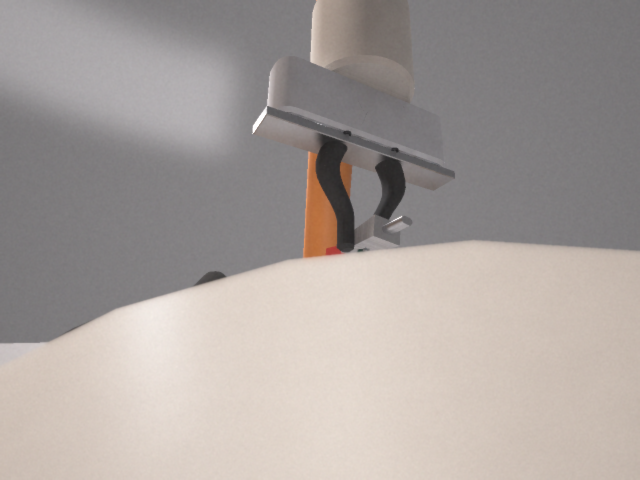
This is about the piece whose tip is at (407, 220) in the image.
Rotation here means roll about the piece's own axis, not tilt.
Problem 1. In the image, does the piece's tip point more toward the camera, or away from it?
Toward
